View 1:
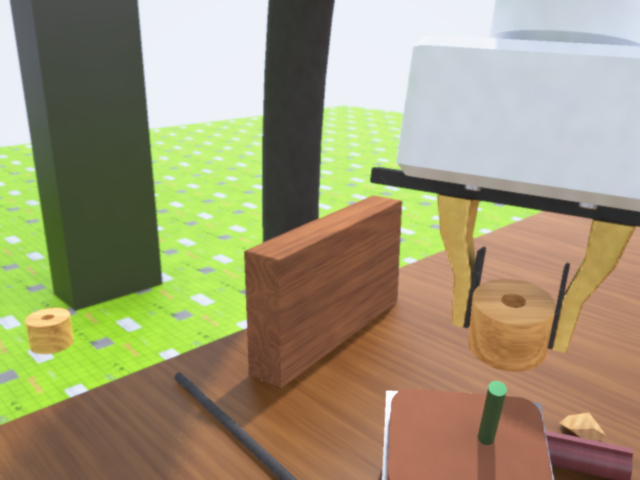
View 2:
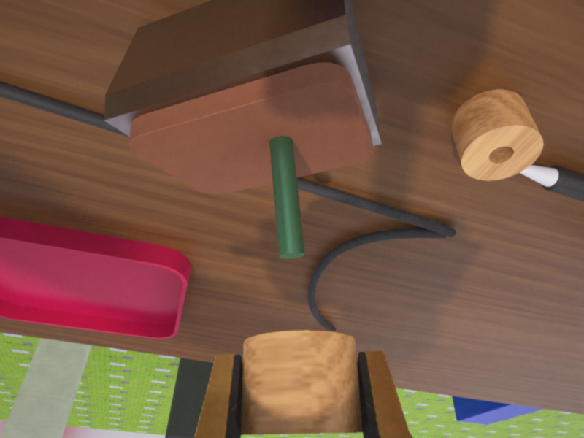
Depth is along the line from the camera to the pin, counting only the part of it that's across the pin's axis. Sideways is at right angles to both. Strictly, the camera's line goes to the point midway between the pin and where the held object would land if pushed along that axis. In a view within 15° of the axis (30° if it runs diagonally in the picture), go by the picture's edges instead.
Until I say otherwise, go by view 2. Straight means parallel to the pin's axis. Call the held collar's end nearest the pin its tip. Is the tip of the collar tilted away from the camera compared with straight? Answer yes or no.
yes
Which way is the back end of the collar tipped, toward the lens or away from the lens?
Toward the lens
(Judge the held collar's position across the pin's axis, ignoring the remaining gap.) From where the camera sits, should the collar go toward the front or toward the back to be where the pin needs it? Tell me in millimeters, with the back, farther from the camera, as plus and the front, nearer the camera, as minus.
+2 mm
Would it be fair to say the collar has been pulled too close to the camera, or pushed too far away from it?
pulled
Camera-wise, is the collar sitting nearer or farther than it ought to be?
nearer
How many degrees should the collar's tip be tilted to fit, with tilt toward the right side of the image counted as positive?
-4°
